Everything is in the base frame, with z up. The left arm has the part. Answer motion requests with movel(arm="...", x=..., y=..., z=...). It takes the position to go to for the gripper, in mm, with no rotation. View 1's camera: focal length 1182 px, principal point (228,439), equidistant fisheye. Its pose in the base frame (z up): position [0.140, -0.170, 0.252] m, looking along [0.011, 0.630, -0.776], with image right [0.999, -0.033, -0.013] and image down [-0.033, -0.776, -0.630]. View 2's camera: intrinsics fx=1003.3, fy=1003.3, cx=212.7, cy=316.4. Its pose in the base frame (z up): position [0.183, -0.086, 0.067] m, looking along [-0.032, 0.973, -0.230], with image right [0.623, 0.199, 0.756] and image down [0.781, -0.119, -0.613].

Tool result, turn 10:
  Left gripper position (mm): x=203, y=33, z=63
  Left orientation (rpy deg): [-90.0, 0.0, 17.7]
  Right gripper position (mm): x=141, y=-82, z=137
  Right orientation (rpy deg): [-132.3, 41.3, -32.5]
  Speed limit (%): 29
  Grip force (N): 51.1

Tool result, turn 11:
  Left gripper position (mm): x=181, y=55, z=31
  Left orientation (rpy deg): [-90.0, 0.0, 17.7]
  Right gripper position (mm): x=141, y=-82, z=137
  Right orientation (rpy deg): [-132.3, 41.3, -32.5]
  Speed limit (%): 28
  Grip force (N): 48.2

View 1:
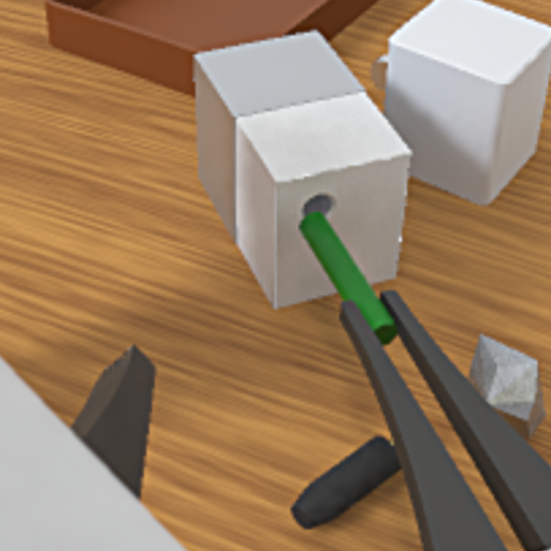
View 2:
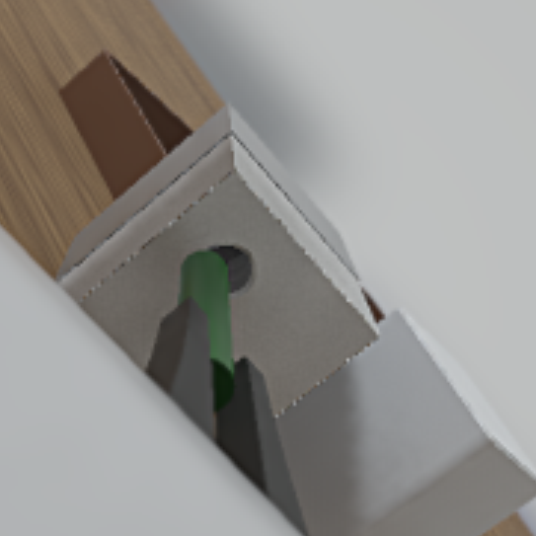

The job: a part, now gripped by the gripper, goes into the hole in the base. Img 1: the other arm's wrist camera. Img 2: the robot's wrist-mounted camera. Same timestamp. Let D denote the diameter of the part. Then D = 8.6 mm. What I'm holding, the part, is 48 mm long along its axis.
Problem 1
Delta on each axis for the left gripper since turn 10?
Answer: x=-22, y=22, z=-32
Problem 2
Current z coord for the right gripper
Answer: 137
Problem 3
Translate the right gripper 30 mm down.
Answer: movel(arm="right", x=141, y=-82, z=107)
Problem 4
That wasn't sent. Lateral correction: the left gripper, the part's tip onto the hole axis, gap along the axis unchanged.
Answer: movel(arm="left", x=184, y=56, z=34)
